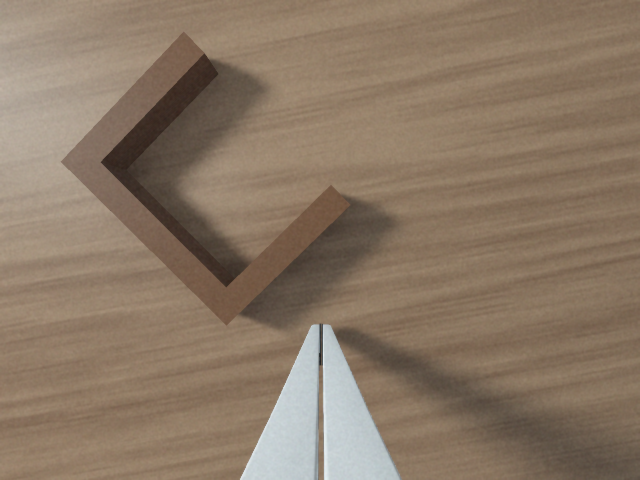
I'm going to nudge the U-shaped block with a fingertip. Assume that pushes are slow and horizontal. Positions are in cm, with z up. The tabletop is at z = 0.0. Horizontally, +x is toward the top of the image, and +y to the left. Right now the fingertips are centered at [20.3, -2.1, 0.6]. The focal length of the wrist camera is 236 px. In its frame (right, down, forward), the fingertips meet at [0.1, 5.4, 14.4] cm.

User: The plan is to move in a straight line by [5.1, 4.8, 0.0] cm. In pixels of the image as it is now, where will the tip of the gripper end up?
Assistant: [240, 245]

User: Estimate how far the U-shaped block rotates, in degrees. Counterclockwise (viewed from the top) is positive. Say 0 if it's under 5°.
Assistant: 0

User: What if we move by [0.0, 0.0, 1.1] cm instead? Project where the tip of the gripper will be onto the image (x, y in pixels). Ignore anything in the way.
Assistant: [321, 337]

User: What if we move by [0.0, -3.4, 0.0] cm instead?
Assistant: [376, 329]

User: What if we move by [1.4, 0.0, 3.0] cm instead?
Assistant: [321, 326]

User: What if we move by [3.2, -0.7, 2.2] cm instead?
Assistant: [335, 285]

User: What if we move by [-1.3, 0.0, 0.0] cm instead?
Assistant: [321, 349]
